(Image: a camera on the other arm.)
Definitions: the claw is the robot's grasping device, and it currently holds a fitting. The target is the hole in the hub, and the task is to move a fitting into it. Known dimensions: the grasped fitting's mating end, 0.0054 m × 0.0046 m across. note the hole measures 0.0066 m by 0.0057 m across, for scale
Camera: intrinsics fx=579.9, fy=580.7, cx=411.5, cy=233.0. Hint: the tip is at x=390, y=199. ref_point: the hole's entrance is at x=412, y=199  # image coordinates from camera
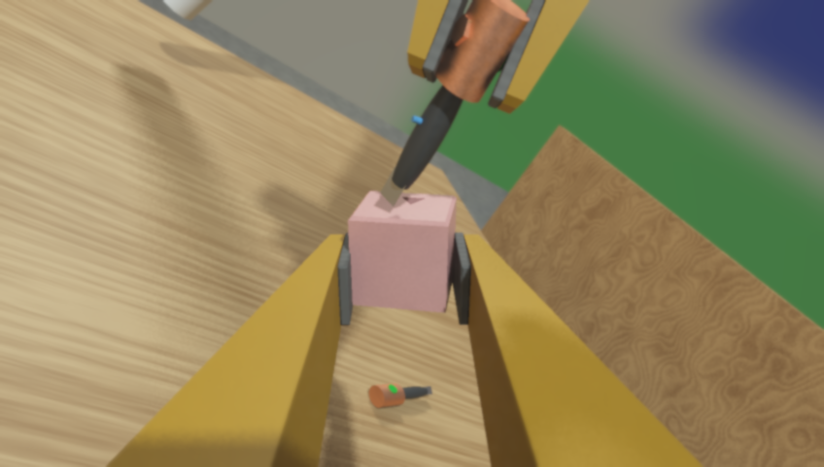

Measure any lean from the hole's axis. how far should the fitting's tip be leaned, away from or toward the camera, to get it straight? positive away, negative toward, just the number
-14°
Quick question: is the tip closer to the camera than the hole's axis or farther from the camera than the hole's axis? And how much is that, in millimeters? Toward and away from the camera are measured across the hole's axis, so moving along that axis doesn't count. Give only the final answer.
9.5 mm closer
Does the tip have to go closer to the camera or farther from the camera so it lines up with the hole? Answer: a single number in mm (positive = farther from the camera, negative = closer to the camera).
+9.5
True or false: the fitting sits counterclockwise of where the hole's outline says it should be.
True.
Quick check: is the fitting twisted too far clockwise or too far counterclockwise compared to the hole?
counterclockwise
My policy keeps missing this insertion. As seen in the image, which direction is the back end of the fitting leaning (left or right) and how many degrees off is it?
Right, 27 degrees
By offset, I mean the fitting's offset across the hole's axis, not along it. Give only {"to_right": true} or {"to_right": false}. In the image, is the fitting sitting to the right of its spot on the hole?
{"to_right": false}
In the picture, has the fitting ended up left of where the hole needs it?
Yes
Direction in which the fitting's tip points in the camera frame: [-0.45, 0.72, 0.53]
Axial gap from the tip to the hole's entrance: 3.5 mm
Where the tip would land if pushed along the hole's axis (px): x=390, y=212
